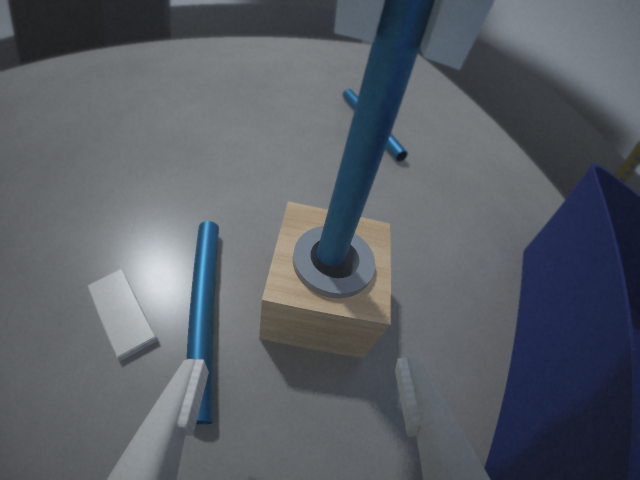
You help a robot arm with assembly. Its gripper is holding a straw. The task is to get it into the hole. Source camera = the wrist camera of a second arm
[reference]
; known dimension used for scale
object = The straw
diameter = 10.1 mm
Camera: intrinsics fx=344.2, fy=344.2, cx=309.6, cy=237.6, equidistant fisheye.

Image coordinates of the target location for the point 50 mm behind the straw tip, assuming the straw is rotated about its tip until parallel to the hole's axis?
[370, 131]
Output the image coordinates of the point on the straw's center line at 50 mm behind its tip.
[369, 131]
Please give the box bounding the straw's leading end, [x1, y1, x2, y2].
[316, 242, 345, 265]
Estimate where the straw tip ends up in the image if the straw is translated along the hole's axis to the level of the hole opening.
[329, 258]
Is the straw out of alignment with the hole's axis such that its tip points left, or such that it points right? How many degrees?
0 degrees
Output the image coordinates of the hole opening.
[335, 257]
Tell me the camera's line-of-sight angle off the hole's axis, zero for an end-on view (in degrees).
39 degrees
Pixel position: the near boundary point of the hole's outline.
[328, 276]
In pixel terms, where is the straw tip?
[331, 254]
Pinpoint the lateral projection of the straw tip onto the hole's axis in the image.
[336, 252]
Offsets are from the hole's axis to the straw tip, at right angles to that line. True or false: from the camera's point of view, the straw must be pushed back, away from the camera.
True
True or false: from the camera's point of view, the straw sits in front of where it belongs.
True
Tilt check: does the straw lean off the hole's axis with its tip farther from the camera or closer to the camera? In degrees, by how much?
0 degrees
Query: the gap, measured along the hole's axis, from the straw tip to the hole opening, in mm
3 mm
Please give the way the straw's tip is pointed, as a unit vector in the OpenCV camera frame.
[-0.15, 0.64, 0.76]
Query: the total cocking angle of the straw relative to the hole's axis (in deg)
0 degrees
